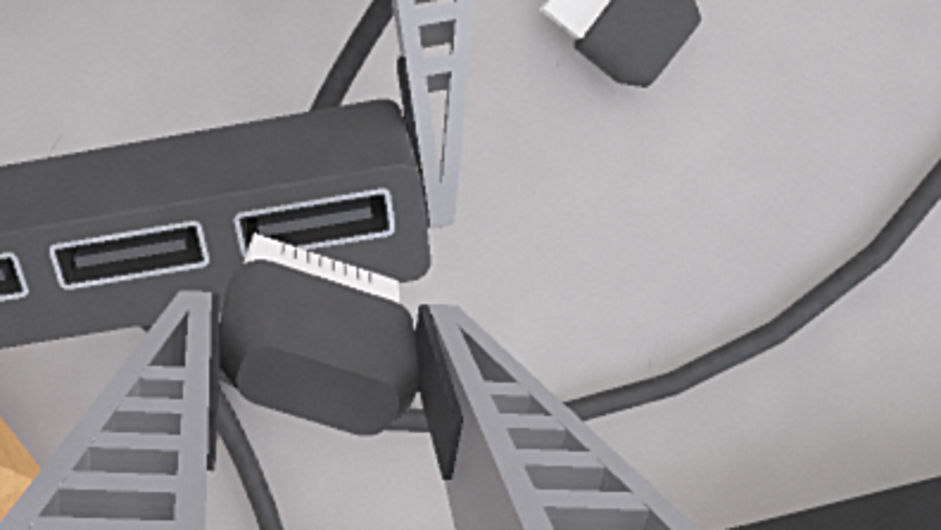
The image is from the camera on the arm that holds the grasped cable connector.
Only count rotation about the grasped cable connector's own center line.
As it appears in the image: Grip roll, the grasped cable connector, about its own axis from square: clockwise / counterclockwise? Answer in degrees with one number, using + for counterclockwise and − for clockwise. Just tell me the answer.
-14
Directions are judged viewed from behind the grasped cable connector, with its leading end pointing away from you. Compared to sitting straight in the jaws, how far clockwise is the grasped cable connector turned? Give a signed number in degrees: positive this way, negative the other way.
14
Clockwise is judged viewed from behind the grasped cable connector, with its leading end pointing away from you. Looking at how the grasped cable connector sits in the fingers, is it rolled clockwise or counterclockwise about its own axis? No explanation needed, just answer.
clockwise
